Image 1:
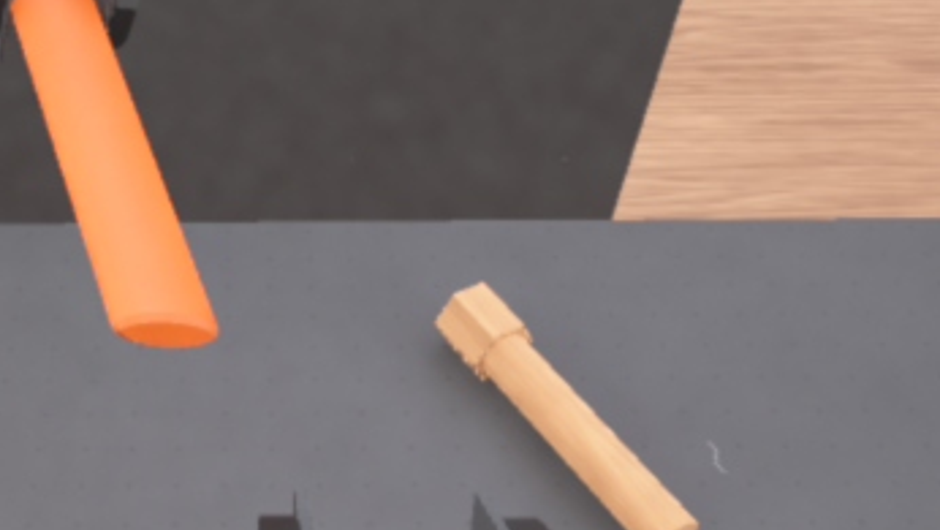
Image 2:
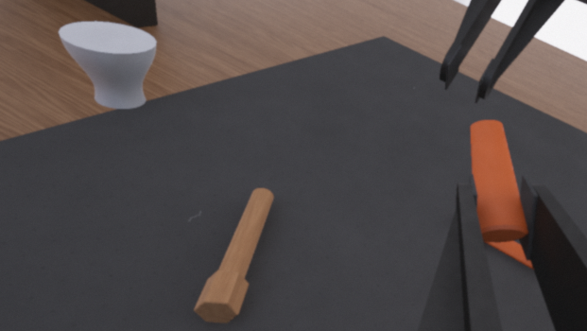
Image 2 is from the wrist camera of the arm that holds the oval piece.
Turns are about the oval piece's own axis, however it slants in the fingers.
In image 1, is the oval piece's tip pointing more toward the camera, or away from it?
Toward

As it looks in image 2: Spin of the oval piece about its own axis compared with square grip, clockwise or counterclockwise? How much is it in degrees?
Counterclockwise, 6°

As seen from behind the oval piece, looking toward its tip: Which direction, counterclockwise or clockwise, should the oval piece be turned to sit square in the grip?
Clockwise

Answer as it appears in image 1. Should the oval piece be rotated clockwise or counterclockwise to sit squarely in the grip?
Counterclockwise
